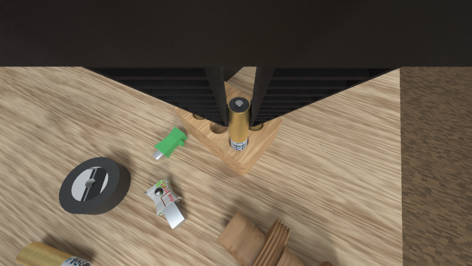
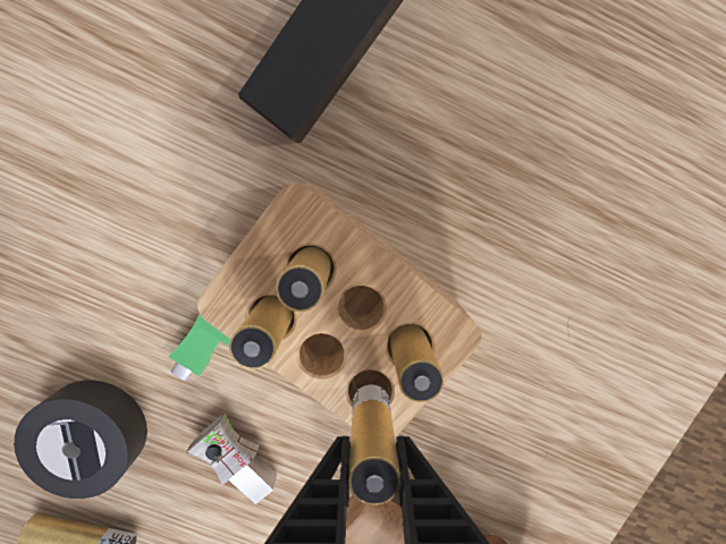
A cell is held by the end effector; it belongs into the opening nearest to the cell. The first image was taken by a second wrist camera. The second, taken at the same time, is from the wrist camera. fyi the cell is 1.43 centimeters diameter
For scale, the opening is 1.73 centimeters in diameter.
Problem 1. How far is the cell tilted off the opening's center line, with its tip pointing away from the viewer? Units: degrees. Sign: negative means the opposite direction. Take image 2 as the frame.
4
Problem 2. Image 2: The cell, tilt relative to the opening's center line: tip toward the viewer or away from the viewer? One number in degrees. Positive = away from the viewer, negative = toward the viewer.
4
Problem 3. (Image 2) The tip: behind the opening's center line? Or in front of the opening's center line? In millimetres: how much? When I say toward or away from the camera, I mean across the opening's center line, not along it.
behind, 4 mm
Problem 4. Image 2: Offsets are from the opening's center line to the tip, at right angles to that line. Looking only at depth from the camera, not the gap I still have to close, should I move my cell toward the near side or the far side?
Toward the near side.
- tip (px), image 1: [238, 143]
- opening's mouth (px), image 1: [238, 139]
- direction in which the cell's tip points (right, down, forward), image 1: [0.01, 0.54, 0.84]
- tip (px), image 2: [371, 402]
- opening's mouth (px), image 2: [370, 391]
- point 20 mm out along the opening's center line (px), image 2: [372, 419]
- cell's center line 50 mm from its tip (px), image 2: [374, 481]
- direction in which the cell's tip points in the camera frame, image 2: [0.00, -0.13, 0.99]
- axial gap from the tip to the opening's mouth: 1 mm
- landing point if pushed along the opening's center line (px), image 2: [371, 401]
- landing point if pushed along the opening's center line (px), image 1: [238, 143]
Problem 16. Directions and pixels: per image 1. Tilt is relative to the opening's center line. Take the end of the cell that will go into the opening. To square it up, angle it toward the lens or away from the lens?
Away from the lens
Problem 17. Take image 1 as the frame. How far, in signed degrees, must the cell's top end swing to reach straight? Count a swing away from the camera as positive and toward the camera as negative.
-4°
